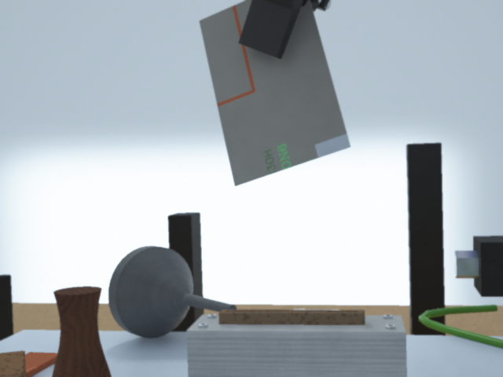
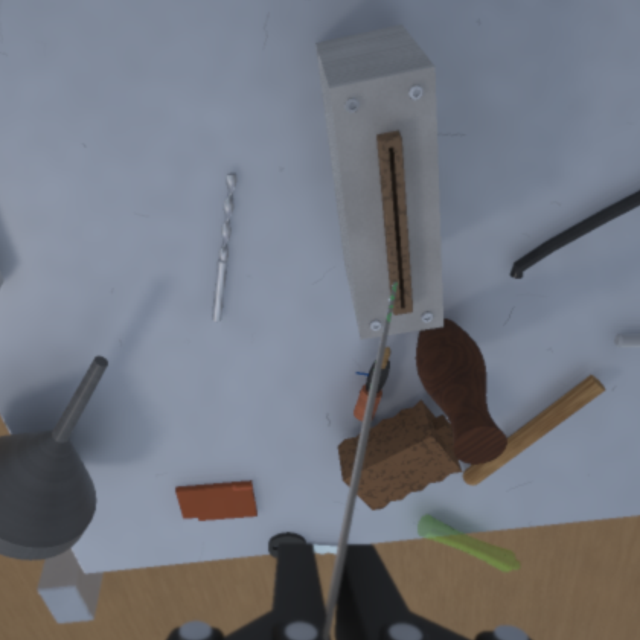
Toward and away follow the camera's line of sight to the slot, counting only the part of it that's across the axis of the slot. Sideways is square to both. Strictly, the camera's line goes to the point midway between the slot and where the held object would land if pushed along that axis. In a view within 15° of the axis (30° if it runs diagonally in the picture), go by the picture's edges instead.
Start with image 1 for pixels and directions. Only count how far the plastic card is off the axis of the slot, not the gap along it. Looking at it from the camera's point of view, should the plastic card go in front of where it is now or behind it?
front
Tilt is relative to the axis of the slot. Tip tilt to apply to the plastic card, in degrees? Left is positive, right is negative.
+11°
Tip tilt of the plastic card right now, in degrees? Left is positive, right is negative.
-11°
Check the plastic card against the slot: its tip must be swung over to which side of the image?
Left
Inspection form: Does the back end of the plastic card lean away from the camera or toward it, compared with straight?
The back end leans 20° away from the camera.
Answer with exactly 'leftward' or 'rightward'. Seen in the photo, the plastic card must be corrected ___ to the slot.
leftward
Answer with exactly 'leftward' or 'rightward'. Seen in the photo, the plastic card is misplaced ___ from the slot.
rightward
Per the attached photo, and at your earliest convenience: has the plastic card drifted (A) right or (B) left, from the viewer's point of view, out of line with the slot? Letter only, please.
A
